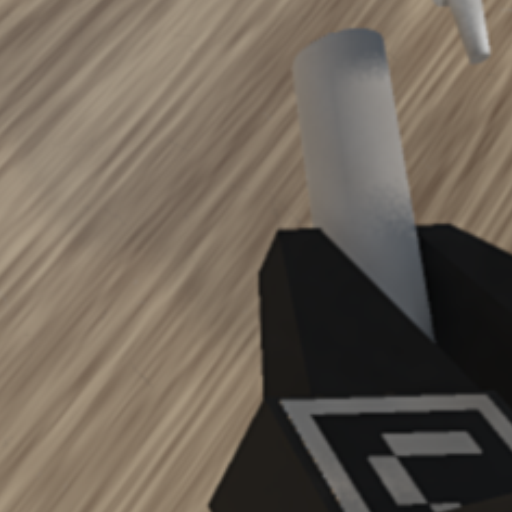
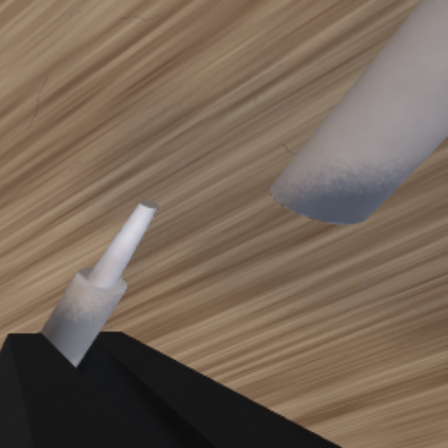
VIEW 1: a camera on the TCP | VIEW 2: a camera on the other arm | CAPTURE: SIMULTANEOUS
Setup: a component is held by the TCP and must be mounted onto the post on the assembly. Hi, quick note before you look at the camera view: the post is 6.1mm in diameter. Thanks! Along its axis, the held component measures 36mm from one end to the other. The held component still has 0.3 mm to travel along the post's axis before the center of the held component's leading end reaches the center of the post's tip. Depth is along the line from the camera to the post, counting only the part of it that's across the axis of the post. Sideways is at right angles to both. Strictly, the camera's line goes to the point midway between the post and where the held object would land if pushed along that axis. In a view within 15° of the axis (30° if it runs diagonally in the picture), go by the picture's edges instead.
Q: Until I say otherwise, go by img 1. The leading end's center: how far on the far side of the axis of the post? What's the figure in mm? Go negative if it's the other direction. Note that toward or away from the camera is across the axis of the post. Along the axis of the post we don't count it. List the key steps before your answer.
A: Img 1: leading end at (336, 53), post at (479, 58)
Img 2: leading end at (315, 204), post at (149, 204)
Let g be the gap along the axis, d the offset away from img 1's camera, and s the offset to the right in img 1
s ≈ -12.0 mm
In img 1 it looks -5.9 mm out along the axis: 0.86 g + 0.5 d + 0.03 s = -5.9
In img 2 it looks 13.3 mm across the axis (right is positive): -0.99 d - 0.15 s = 13.3
Solving: g = 0.3 mm, d = -11.6 mm
=> -11.6

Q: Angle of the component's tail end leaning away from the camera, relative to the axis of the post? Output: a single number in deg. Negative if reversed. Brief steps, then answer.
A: Leading end at (336, 53)
20 mm back along its center line: (360, 216)
If it were straight, that would be at (367, 216)
The difference has a component of 1.9 px towards the camera
At about 3.86 px/mm, that's 1.9 / 3.86 = 0.5 mm
Its tail end leans asin(0.5 / 20) = 1° that way, so its leading end points away from the camera
=> -1

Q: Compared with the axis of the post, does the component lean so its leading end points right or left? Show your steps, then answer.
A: Leading end at (336, 53)
20 mm back along its center line: (360, 216)
If it were straight, that would be at (367, 216)
The difference has a component of 6.5 px left
At about 11.77 px/mm, that's 6.5 / 11.77 = 0.6 mm
Its tail end leans asin(0.6 / 20) = 2° that way, so its leading end points right
=> right
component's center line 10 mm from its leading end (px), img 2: (405, 102)
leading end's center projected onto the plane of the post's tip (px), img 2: (312, 207)
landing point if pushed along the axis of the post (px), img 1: (336, 51)
